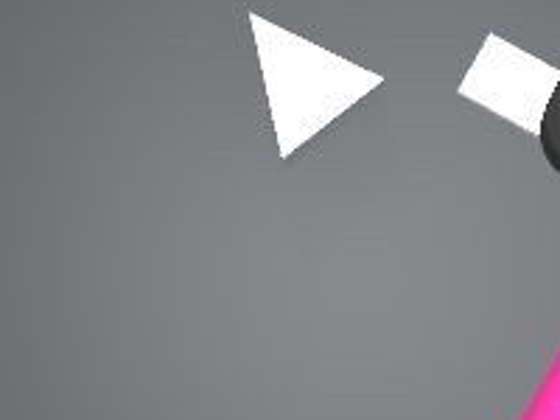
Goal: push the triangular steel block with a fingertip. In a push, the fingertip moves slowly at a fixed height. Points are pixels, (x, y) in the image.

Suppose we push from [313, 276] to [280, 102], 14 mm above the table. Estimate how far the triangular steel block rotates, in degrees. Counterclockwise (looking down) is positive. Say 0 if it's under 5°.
-59
